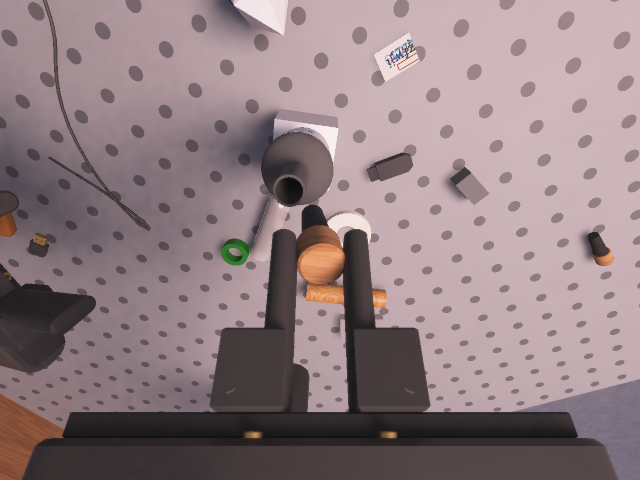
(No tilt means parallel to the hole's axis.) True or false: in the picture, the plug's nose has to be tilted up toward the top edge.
False
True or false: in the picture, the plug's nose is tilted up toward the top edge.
True
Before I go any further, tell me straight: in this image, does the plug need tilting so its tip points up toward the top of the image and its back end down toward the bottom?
No
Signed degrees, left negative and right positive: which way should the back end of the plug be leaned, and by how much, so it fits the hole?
-6°
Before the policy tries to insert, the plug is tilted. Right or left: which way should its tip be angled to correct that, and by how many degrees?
Right, 6 degrees
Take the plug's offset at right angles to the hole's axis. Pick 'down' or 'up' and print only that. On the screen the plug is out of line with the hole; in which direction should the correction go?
up
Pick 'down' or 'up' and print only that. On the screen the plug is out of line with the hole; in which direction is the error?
down
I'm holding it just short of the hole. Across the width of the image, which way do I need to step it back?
To the left.
